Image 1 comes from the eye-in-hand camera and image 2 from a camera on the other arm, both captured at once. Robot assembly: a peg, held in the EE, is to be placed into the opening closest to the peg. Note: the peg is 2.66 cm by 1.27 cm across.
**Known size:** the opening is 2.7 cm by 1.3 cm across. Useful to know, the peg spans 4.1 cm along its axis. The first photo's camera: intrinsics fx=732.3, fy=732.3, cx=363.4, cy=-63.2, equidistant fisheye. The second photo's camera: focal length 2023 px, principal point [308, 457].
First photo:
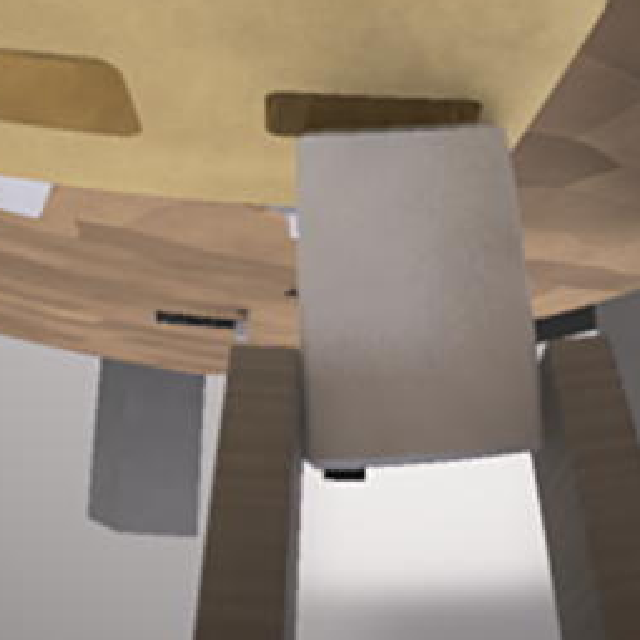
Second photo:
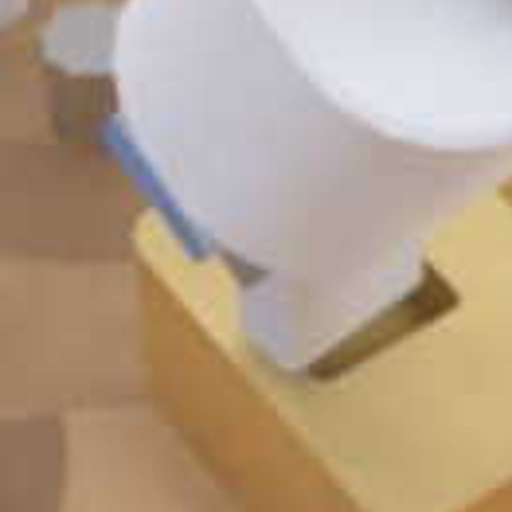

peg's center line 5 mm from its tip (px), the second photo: [331, 284]
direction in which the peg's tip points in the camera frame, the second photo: [0.02, 0.54, 0.84]

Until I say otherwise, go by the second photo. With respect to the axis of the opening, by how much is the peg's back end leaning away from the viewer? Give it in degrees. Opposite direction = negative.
-1
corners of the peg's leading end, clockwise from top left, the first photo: [304, 130], [496, 121], [483, 151], [308, 160]
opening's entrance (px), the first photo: [371, 119]
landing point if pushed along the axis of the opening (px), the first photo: [399, 133]
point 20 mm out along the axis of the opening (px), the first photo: [372, 272]
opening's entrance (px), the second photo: [368, 314]
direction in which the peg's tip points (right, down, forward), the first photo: [-0.05, -0.78, 0.62]
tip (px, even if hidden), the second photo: [331, 305]
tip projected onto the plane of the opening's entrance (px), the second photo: [331, 311]
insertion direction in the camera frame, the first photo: [0.00, -0.76, 0.65]
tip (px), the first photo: [399, 142]

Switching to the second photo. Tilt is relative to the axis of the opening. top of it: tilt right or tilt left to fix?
right
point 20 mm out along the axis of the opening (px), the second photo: [376, 226]
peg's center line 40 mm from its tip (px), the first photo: [423, 451]
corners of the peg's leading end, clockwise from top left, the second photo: [245, 329], [368, 241], [416, 281], [292, 372]

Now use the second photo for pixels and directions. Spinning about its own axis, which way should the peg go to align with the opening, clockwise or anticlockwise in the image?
It should go clockwise.

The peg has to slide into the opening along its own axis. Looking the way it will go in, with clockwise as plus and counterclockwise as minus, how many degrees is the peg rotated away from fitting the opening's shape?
-5°
